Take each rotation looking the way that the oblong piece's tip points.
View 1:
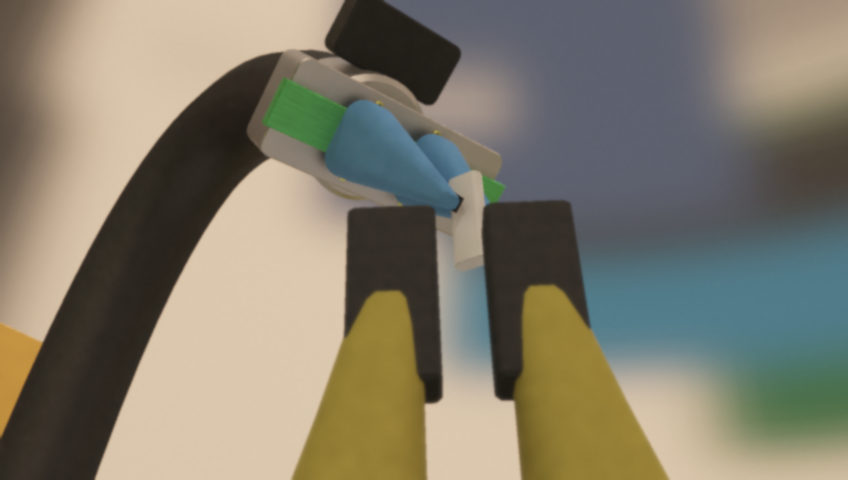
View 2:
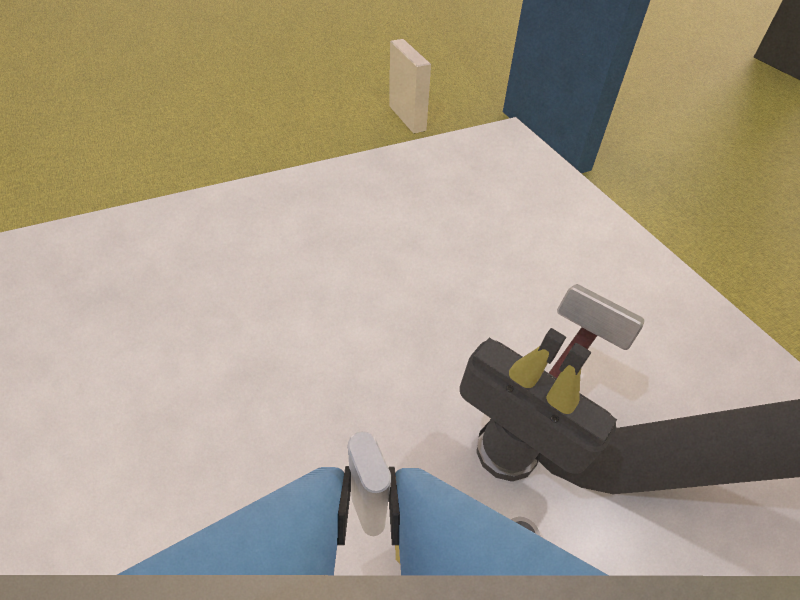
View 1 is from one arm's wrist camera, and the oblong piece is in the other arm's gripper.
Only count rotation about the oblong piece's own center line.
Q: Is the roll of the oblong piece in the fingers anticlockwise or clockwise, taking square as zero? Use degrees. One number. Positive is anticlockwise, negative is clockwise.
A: +24
